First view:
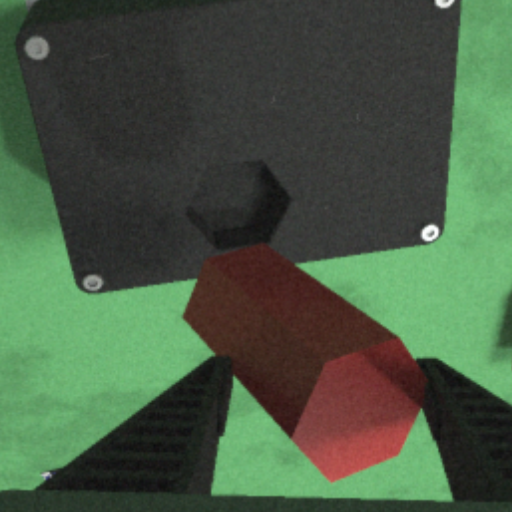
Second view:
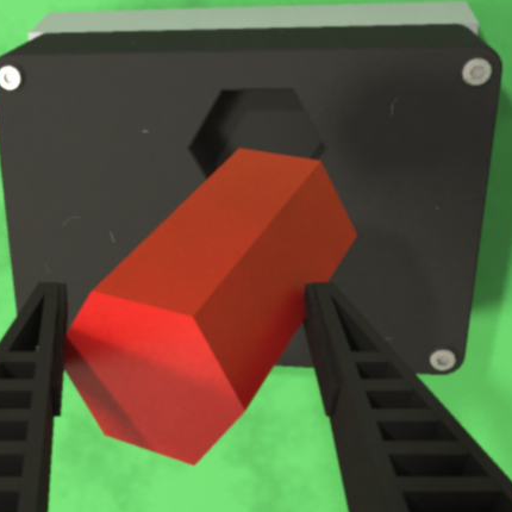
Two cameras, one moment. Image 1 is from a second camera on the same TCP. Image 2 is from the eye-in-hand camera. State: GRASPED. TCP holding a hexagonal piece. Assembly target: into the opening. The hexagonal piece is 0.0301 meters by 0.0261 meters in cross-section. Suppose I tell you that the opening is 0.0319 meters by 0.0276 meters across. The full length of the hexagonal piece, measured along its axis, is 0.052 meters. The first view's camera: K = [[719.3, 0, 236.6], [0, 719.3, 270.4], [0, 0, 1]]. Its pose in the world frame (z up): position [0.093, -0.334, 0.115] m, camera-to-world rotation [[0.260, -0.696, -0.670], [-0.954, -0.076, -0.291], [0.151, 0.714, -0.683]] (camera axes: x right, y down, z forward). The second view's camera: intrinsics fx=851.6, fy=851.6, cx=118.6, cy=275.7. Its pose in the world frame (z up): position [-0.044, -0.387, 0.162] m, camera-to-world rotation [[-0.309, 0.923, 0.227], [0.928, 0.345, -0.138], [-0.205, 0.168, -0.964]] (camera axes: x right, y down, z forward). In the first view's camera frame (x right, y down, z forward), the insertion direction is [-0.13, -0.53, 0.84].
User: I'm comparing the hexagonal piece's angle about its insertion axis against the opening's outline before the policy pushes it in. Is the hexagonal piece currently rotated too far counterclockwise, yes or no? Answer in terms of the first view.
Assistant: No.
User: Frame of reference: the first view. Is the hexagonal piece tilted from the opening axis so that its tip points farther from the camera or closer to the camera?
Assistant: farther
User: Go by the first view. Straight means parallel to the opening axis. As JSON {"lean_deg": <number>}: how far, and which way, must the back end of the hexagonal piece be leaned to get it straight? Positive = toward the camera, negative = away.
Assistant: {"lean_deg": -5}
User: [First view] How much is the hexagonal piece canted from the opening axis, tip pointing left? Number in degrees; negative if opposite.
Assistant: 19
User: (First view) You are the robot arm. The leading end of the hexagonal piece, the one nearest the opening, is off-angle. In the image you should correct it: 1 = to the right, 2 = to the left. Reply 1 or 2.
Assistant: 1
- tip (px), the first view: (240, 300)
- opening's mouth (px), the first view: (238, 207)
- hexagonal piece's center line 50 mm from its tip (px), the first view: (356, 404)
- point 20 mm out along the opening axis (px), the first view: (248, 240)
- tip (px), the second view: (276, 219)
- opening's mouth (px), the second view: (256, 148)
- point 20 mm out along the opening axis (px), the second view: (251, 174)
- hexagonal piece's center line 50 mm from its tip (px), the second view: (152, 371)
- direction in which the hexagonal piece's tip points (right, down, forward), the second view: [0.49, -0.48, 0.73]
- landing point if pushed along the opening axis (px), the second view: (283, 149)
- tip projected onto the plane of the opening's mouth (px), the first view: (218, 210)
